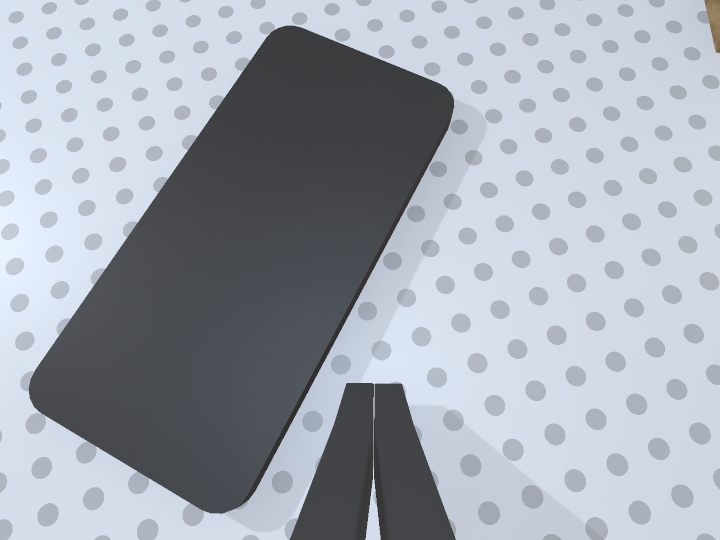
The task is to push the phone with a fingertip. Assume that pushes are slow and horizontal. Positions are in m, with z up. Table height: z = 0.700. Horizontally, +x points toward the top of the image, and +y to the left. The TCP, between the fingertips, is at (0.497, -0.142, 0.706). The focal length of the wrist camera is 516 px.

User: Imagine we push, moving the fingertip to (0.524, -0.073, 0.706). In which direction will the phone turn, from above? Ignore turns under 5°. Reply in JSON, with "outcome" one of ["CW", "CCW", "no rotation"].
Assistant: {"outcome": "CW"}

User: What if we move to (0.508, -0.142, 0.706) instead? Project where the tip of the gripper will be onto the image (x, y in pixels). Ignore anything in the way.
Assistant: (373, 371)
